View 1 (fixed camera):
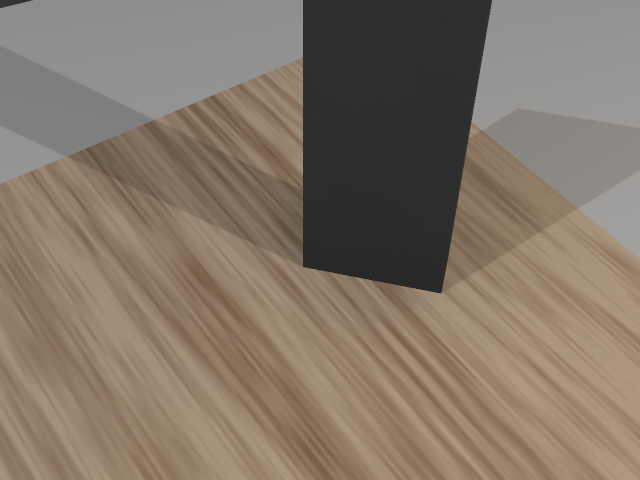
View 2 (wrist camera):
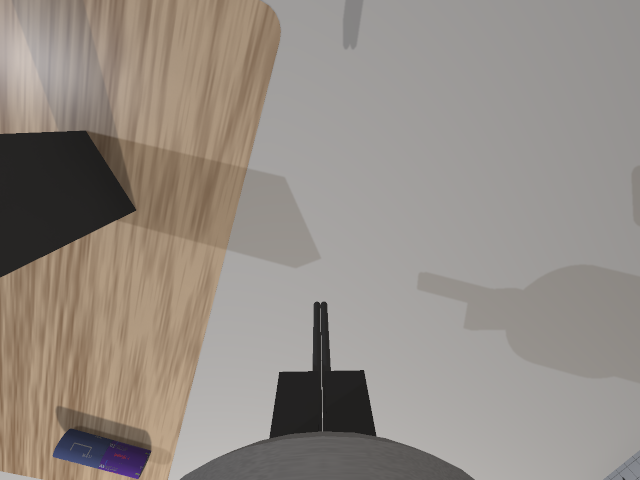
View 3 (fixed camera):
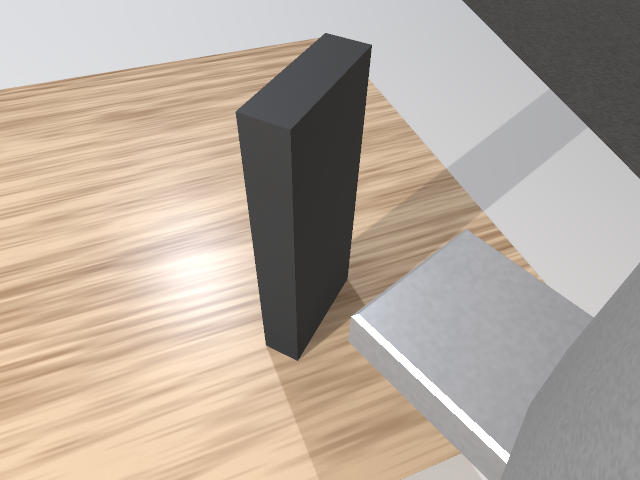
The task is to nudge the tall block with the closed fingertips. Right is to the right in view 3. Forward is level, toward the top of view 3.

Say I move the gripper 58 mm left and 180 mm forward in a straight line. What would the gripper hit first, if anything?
The tall block
